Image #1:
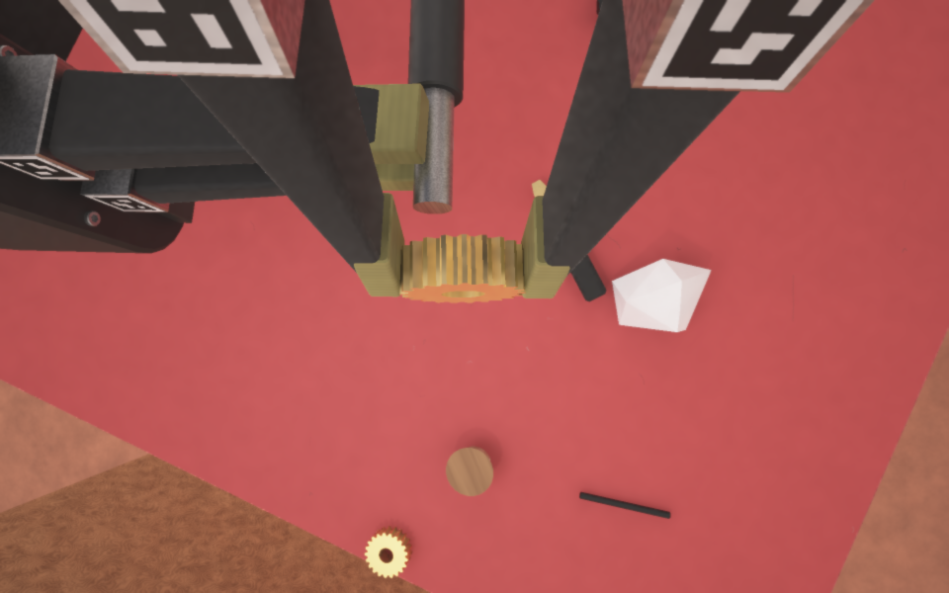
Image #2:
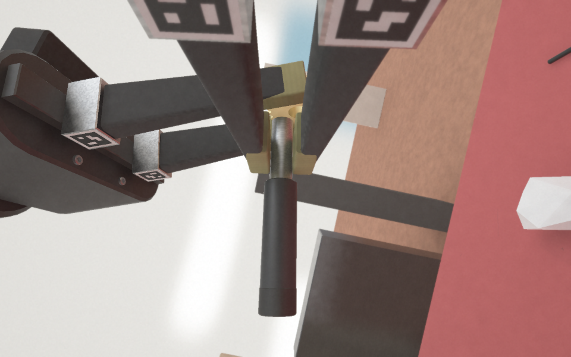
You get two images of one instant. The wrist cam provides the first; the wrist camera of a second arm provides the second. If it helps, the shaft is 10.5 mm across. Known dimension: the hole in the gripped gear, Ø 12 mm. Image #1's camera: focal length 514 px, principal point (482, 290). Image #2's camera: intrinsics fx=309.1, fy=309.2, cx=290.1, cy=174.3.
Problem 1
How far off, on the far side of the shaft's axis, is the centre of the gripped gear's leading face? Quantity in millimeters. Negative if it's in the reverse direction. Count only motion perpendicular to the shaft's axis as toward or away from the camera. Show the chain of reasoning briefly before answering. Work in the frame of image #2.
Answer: Image #2: leading end at (299, 112), shaft at (282, 121)
Image #1: leading end at (462, 250), shaft at (432, 208)
Let g be the gap along the axis, d the offset away from image #2's camera, and s the offset to the right in image #2
s ≈ 8.6 mm
In image #2 it looks 5.2 mm out along the axis: 0.88 g - 0.48 d + 0.02 s = 5.2
In image #1 it looks 8.5 mm across the axis (right is positive): 0.98 d + 0.2 s = 8.5
Solving: g = 9.5 mm, d = 6.9 mm
Answer: 6.9
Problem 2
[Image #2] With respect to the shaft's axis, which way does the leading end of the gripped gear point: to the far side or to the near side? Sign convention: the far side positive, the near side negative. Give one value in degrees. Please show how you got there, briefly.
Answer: Leading end at (299, 112)
10 mm back along its center line: (299, 96)
If it were straight, that would be at (299, 96)
The difference has a component of 0.3 px to the far side
At about 1.04 px/mm, that's 0.3 / 1.04 = 0.3 mm
Its back end leans asin(0.3 / 10) = 2° that way, so its leading end points to the near side
Answer: -2
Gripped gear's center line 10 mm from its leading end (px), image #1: (463, 286)
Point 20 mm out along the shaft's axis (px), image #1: (430, 282)
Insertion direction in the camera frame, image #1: [0.01, -0.99, 0.16]
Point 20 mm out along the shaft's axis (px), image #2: (283, 87)
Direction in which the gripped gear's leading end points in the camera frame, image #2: [-0.02, 0.93, -0.35]
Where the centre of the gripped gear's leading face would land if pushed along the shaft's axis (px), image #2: (299, 128)
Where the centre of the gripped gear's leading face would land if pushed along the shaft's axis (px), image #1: (462, 217)
